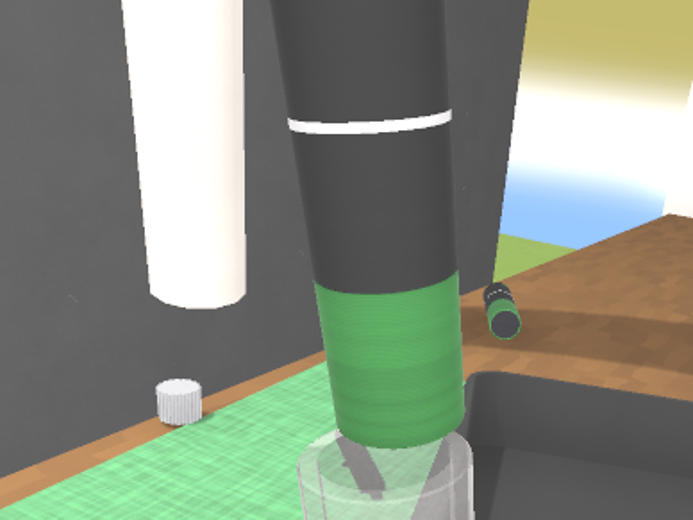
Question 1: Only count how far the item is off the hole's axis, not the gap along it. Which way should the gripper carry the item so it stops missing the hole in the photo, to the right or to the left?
It should carry it to the left.

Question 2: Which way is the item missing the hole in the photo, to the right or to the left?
It's missing it to the right.

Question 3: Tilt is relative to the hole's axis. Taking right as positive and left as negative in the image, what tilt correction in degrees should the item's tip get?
-1.7°

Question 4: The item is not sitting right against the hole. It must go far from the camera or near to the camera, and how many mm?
Near to the camera, by 4 mm.

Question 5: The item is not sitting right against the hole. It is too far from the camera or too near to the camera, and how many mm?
Too far from the camera, by 4 mm.

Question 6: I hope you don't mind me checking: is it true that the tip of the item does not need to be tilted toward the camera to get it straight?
No

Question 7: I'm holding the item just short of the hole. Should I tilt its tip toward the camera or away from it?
Toward the camera.

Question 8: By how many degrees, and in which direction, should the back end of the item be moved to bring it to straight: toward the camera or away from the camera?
4.1°, away from the camera
